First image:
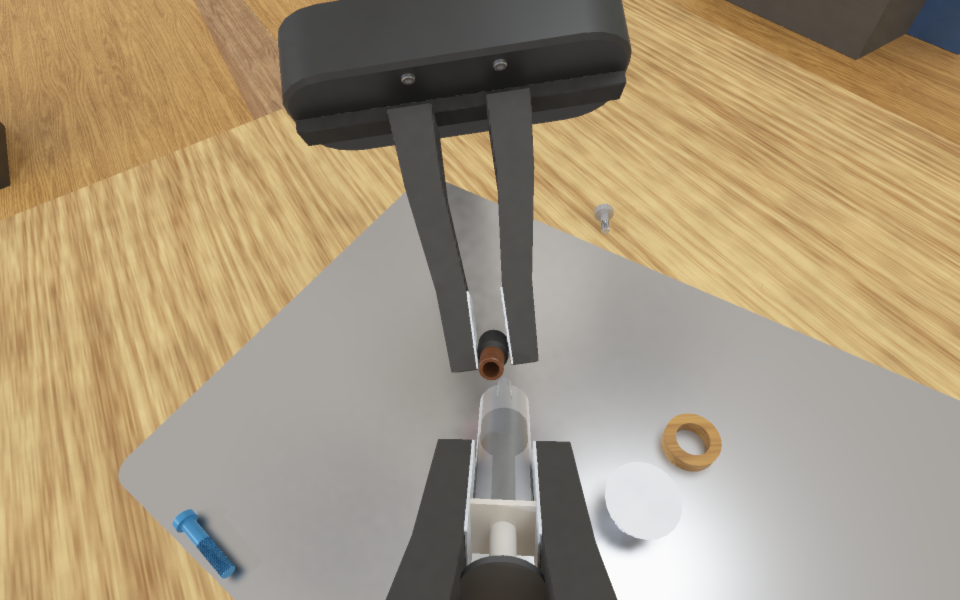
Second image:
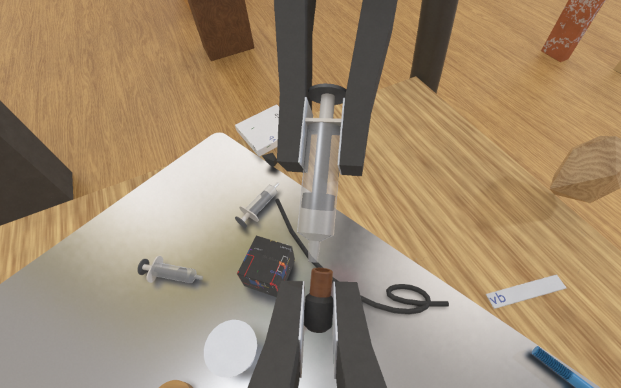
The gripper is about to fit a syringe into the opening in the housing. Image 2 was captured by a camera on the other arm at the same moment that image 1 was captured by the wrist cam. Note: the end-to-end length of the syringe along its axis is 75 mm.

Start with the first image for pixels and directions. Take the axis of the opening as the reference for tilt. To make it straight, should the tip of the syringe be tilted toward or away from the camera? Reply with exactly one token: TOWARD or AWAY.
AWAY
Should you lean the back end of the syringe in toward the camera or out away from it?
toward
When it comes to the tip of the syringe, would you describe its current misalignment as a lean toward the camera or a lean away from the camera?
Toward
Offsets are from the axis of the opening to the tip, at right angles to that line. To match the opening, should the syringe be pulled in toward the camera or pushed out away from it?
Pulled in
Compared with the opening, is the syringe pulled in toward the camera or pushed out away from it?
Pushed out
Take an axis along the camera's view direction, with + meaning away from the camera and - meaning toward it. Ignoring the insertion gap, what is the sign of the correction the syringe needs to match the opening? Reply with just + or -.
-
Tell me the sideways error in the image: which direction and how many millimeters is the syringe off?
Right, 5 mm
